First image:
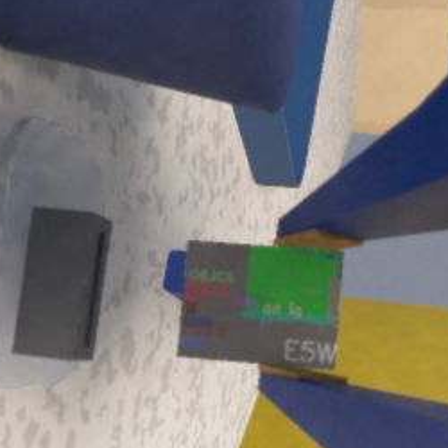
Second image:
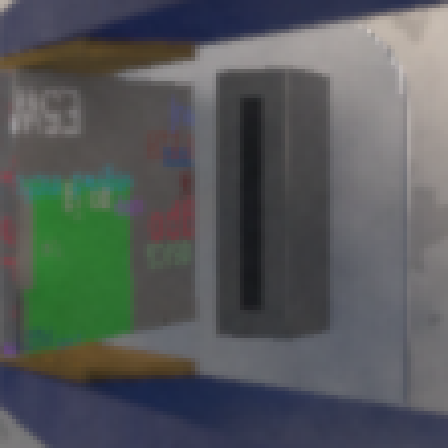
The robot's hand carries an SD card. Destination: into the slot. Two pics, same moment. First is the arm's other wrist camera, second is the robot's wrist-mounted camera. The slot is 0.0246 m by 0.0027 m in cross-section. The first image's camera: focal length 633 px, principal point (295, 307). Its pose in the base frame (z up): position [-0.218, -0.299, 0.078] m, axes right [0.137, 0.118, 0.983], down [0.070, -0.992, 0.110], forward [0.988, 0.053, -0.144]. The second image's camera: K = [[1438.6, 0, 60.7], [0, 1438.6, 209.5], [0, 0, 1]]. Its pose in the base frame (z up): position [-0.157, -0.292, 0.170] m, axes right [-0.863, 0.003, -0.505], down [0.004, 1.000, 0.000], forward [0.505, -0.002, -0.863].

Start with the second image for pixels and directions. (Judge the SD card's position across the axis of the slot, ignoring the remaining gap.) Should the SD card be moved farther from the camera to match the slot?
Yes
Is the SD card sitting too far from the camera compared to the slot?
No
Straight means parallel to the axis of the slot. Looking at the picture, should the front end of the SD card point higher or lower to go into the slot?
lower
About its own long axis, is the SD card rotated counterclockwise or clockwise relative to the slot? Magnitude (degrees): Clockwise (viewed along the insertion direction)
0 degrees
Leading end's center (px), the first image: (183, 298)
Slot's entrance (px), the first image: (94, 288)
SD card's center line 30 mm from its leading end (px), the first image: (329, 310)
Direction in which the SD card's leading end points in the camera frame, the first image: [-0.99, -0.08, 0.10]
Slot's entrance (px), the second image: (251, 203)
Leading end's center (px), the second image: (186, 202)
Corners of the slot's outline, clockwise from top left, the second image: (240, 96), (262, 95), (262, 311), (240, 310)
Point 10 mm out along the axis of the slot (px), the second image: (215, 203)
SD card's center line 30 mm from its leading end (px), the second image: (19, 212)
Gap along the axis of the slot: 20 mm
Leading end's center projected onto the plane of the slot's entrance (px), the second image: (262, 203)
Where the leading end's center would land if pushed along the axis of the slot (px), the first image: (91, 288)
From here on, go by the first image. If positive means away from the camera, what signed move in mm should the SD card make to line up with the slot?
+1 mm
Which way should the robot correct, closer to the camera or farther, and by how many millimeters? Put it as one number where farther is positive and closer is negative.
+1 mm
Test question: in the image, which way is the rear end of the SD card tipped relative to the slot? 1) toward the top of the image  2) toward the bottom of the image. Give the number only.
1
